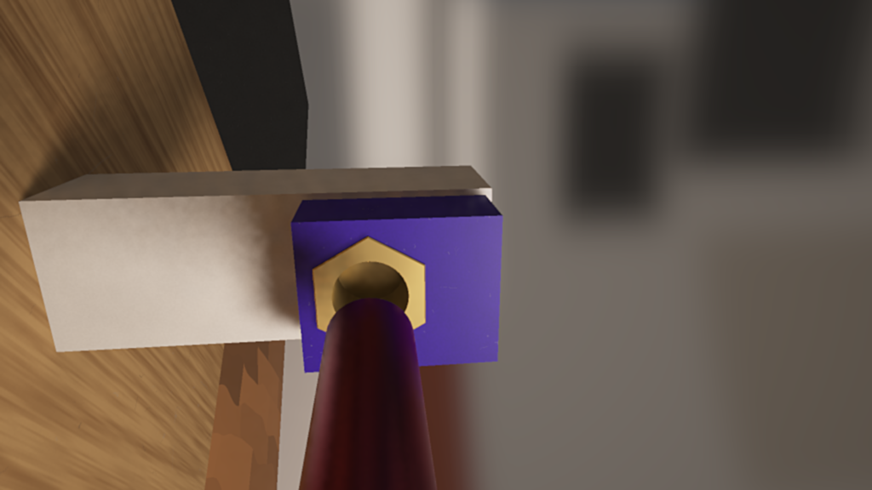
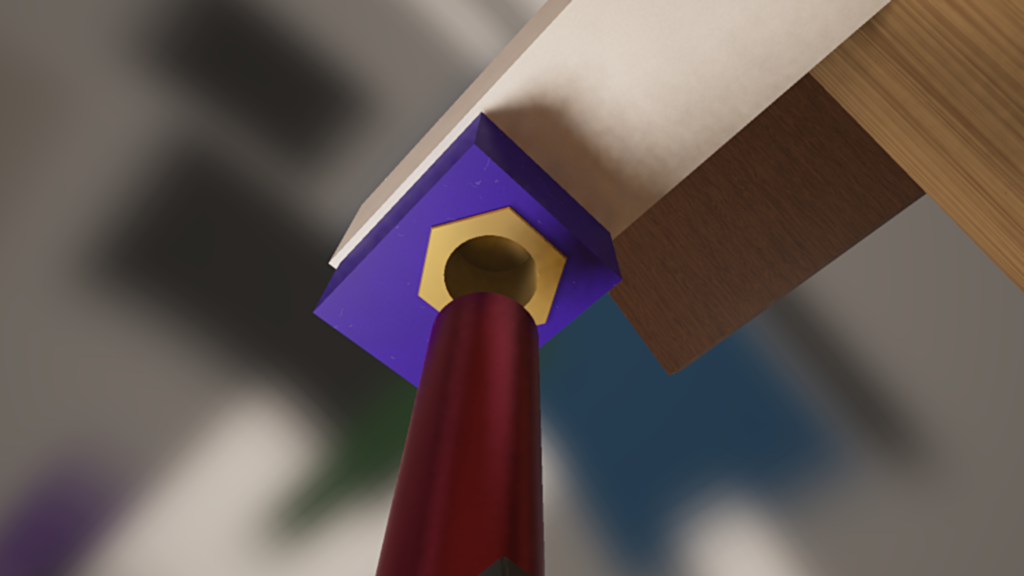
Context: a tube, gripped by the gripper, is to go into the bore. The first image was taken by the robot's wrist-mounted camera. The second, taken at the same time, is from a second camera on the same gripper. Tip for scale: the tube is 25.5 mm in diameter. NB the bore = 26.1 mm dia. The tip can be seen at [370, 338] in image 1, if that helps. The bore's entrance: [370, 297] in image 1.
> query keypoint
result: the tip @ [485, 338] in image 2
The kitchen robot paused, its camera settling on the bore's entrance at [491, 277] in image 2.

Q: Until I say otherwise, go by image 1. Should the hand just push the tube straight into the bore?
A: Yes. It's lined up and straight, so slide it straight in.
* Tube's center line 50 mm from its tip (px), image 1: [368, 455]
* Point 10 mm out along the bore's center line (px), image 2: [489, 296]
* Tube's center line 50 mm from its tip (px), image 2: [468, 506]
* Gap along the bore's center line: 29.2 mm
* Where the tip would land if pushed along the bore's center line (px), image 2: [491, 278]
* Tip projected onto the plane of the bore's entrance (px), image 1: [370, 297]
